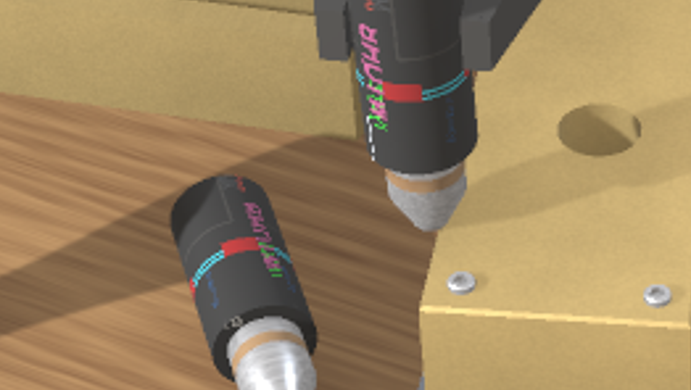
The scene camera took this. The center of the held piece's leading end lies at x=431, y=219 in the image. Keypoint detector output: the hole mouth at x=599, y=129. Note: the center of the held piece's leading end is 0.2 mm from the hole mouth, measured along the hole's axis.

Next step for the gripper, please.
Move the held piece 27 mm to the right and 20 mm away from the viewer. Then slide it straight in.
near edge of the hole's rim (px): x=601, y=156
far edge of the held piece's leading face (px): x=431, y=208
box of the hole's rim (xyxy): [557, 103, 641, 156]
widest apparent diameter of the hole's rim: 84 px
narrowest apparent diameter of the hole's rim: 53 px
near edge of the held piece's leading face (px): x=431, y=230
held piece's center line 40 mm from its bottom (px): x=407, y=9
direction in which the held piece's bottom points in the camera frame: [-0.02, 0.74, 0.67]
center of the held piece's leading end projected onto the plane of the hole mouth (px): x=431, y=220
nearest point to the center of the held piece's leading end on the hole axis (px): x=599, y=128
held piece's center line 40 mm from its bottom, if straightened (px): x=415, y=6
